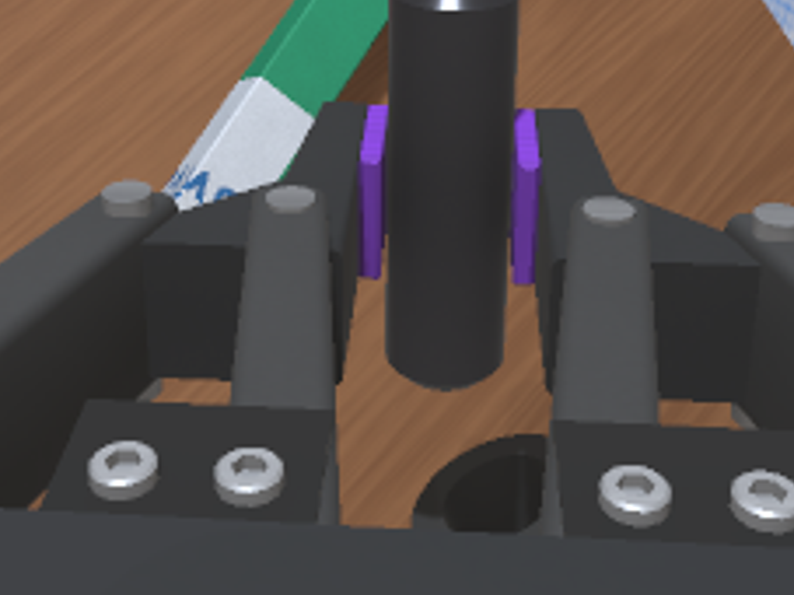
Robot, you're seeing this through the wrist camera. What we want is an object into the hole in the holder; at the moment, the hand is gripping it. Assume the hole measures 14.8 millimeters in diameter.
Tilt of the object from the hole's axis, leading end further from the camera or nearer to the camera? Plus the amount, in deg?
Further, 5 degrees
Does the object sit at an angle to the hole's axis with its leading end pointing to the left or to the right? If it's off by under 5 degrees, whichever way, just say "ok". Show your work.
Leading end at [443, 366]
30 mm back along its center line: [450, 133]
If it were straight, that would be at [352, 147]
The difference has a component of 95.7 px to the right
At about 9.04 px/mm, that's 95.7 / 9.04 = 10.6 mm
Its back end leans asin(10.6 / 30) = 21° that way, so its leading end points to the left
So: Left
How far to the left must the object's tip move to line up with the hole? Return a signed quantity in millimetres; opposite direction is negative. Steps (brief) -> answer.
Leading end at [443, 366], hole at [499, 496]
Gap along the axis ≈ 19.8 mm
Pushed straight in, it lands at [498, 497]
Its miss has a component of 0.6 px to the left
Scale that way ≈ 8.19 px/mm
Offset = 0.6 / 8.19 = 0.1 mm
So: -0.1
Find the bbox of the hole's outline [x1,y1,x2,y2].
[442, 455, 557, 541]
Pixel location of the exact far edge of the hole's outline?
[484, 462]
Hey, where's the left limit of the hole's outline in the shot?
[444, 521]
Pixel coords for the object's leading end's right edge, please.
[484, 362]
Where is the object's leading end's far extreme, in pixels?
[435, 343]
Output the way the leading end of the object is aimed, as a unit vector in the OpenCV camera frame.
[-0.01, 0.94, 0.34]
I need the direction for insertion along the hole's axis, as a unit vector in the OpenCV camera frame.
[0.36, 0.88, 0.30]
